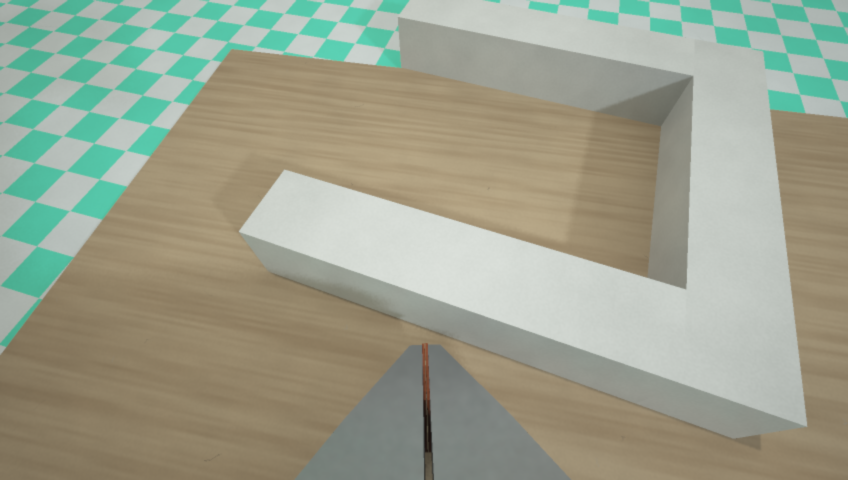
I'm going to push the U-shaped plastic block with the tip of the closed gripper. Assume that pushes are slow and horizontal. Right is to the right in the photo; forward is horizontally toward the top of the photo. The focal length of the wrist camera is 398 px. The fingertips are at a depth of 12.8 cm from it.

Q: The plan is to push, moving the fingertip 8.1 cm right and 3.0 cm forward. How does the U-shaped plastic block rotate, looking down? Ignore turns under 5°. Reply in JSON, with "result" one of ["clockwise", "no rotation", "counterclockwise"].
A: {"result": "counterclockwise"}

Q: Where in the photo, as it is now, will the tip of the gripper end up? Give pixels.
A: [650, 282]

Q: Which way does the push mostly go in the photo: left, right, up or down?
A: right

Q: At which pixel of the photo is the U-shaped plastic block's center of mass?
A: [574, 163]
